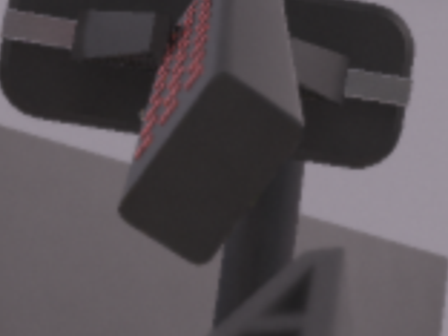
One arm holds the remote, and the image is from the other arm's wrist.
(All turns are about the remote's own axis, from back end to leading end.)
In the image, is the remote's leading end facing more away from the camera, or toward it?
toward
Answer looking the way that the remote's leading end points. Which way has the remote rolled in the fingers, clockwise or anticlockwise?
anticlockwise
